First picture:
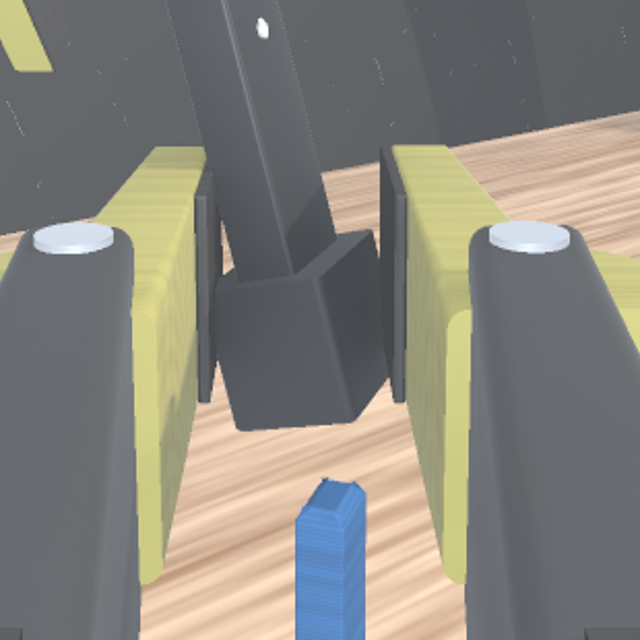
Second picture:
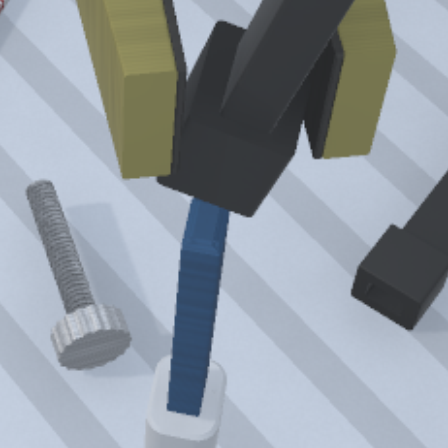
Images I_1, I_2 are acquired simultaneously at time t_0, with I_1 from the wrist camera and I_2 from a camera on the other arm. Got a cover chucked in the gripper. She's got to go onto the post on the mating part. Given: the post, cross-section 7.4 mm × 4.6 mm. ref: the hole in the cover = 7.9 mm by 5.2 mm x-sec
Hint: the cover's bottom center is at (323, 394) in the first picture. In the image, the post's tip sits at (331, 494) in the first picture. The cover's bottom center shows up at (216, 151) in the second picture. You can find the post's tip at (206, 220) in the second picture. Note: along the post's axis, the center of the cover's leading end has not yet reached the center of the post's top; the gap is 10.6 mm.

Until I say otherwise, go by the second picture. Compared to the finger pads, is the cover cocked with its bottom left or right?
left
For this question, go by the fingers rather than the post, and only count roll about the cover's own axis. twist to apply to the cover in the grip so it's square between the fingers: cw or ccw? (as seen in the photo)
ccw
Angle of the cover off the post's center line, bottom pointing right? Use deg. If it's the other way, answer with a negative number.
-14.6
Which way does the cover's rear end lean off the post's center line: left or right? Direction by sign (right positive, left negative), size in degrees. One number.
14.6
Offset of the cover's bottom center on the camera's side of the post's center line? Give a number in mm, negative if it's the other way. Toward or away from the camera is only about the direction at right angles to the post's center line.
-2.0
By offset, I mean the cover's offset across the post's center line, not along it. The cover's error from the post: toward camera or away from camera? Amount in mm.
Away from camera, 2.0 mm.
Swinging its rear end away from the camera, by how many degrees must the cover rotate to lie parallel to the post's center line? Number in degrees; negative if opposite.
1.3
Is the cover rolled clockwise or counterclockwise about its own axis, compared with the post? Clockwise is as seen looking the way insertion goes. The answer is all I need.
clockwise
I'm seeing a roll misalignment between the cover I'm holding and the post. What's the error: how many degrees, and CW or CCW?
2.4° CW
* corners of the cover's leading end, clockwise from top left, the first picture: (295, 368), (407, 357), (356, 424), (233, 433)
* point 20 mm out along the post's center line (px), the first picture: (331, 284)
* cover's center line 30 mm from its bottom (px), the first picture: (239, 62)
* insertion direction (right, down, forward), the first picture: [0.01, 0.99, 0.17]
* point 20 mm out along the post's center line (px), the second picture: (218, 111)
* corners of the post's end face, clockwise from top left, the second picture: (195, 195), (227, 201), (217, 246), (185, 240)
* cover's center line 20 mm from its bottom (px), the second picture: (281, 41)
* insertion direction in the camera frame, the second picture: [0.00, 0.58, 0.82]
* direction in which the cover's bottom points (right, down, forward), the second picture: [-0.25, 0.51, 0.82]
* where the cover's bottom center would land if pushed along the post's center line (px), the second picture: (210, 207)
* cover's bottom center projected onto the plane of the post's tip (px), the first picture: (323, 505)
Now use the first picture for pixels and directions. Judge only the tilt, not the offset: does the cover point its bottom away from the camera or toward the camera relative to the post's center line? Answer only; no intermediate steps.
toward
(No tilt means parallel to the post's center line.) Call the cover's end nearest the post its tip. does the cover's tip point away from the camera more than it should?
no
